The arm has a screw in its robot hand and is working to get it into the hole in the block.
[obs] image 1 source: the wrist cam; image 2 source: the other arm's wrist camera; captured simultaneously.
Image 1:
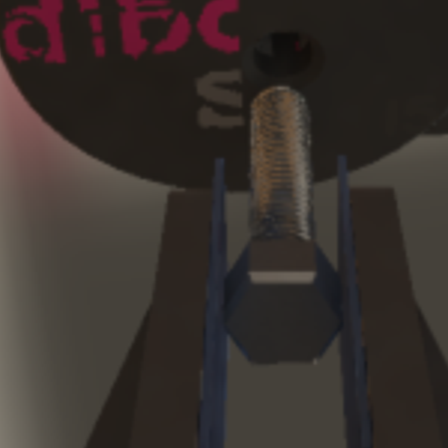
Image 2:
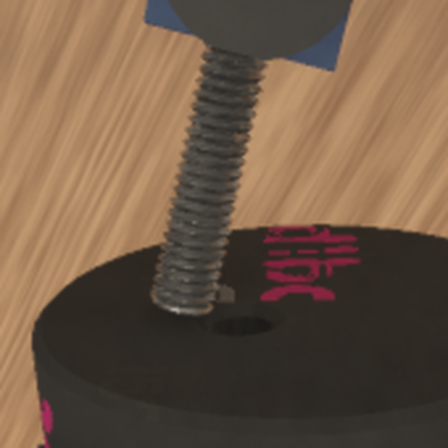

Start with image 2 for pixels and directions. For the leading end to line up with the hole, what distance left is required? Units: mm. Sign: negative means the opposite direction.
-5.5

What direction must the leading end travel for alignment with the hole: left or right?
right

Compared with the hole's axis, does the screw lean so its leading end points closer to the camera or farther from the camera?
closer

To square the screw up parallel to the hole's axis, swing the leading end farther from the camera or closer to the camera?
farther

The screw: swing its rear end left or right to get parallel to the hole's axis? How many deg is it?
left, 15.6°

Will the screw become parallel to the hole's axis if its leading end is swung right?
yes

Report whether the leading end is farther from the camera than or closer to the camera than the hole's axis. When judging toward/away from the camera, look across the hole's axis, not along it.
farther

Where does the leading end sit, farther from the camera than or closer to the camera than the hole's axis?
farther

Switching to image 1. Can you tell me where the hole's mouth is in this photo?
[283, 61]

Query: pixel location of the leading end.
[279, 110]

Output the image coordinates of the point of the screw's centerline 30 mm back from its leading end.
[282, 273]

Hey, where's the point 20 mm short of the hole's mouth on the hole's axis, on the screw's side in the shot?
[301, 205]

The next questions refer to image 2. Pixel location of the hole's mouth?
[240, 318]

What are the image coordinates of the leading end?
[181, 304]

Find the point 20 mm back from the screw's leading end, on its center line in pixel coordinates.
[228, 87]

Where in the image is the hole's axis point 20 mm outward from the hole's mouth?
[230, 98]

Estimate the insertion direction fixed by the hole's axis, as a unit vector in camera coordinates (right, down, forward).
[0.03, 0.87, 0.49]

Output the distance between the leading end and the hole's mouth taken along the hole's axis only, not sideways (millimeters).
1.3 mm

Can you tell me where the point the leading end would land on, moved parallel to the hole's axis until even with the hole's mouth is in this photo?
[182, 317]

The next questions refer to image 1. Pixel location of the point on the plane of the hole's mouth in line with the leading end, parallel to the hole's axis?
[278, 102]
